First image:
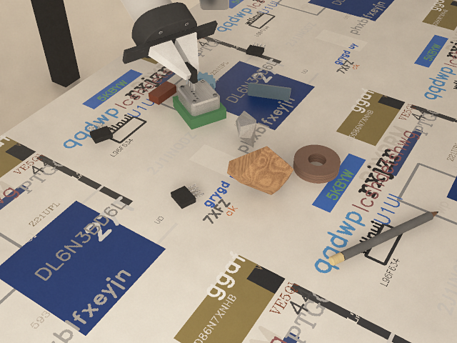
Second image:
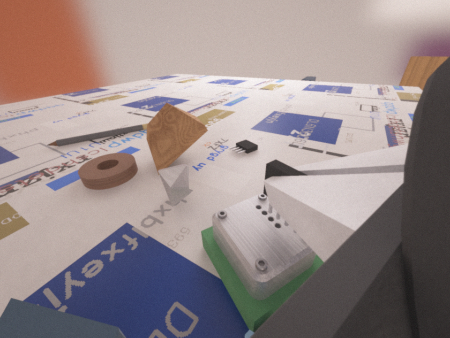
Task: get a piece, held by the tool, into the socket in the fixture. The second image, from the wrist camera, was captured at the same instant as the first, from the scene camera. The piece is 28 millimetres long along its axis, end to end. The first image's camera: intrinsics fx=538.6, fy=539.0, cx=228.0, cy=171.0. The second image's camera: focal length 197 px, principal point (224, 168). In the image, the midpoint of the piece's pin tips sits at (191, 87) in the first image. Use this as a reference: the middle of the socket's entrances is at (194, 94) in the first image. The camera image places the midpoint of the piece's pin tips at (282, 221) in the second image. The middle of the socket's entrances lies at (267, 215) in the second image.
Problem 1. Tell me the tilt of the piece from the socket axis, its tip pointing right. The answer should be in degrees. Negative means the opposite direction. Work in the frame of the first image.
0
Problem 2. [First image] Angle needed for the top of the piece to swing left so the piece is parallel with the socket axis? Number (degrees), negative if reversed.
0
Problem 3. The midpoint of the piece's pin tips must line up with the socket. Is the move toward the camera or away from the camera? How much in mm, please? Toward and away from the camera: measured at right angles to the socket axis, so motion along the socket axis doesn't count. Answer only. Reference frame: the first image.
toward, 8.8 mm
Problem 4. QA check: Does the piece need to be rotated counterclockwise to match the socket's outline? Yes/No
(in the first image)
No
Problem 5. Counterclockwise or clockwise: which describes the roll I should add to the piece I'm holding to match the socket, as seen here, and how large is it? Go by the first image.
Clockwise, 6°.
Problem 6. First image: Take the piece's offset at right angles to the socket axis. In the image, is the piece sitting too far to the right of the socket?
No
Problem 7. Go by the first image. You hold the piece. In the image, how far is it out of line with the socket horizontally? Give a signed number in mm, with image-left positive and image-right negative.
+4.0 mm
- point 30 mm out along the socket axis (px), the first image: (193, 72)
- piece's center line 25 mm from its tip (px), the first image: (190, 68)
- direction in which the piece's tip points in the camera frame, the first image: [0.00, 0.73, 0.69]
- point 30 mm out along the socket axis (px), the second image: (273, 166)
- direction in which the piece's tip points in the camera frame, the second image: [0.03, 0.85, 0.53]
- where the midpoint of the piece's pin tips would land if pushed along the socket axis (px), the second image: (280, 228)
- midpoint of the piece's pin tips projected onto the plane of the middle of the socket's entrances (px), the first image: (191, 90)
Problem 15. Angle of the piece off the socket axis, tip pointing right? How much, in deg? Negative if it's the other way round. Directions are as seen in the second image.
0
